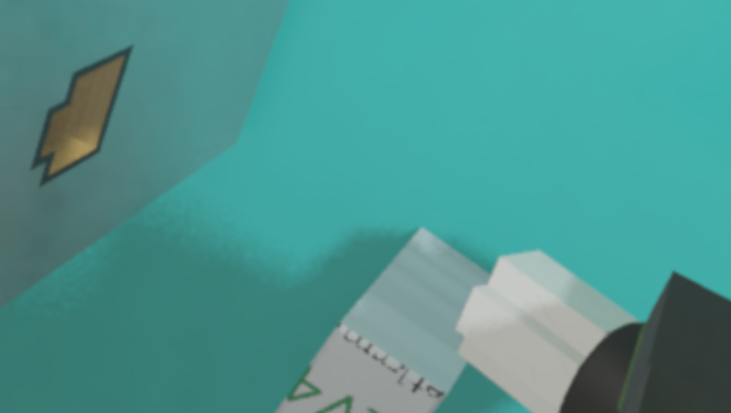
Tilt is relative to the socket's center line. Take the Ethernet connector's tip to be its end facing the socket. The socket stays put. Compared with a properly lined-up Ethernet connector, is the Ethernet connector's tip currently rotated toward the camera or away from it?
The tip is rotated 26° away from the camera.
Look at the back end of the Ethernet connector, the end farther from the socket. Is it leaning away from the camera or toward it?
Toward it
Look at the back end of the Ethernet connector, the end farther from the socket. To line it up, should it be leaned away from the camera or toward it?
Away
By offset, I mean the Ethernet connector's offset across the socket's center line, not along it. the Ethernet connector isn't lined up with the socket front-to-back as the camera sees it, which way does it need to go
forward, toward the camera
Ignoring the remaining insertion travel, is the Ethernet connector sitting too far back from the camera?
Yes.
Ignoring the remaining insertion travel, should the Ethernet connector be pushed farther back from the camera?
No.
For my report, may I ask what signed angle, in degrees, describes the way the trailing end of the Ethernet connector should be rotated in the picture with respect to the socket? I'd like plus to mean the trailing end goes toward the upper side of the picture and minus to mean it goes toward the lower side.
+9°
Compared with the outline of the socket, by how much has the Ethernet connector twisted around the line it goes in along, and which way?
Clockwise, 11°.
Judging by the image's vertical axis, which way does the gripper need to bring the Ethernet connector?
Down
